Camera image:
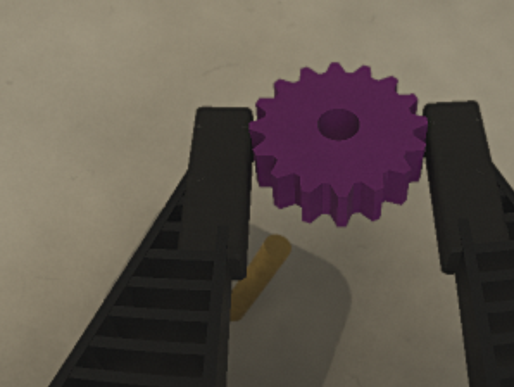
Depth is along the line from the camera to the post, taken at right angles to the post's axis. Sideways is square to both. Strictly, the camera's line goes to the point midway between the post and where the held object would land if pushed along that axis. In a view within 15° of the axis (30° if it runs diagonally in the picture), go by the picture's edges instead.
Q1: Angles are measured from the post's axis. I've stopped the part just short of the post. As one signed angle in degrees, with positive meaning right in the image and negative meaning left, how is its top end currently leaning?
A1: -18.8°

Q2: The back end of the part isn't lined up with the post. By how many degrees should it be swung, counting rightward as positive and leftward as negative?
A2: +18.8°
